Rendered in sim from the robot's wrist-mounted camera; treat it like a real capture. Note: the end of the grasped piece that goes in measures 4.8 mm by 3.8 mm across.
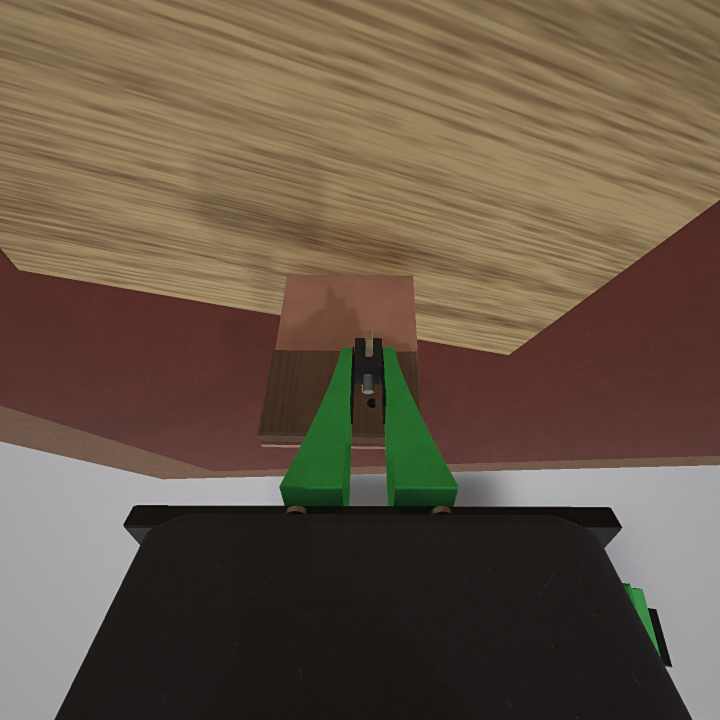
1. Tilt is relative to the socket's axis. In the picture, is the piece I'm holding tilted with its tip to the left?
Yes
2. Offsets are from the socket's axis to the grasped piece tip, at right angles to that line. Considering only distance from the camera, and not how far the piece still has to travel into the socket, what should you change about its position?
Move it closer to the camera
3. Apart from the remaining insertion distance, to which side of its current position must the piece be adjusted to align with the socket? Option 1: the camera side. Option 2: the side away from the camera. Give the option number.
1
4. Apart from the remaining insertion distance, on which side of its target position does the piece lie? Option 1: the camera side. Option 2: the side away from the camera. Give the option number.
2
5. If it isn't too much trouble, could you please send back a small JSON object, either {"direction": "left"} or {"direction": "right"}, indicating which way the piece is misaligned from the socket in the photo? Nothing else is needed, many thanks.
{"direction": "left"}
